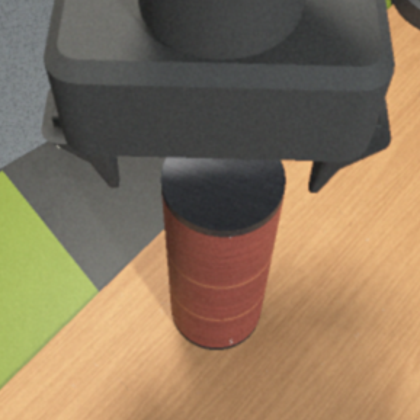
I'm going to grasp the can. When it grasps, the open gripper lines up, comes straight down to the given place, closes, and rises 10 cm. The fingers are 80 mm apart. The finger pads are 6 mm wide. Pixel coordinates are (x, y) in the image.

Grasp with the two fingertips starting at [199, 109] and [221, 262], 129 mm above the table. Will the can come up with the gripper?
Yes
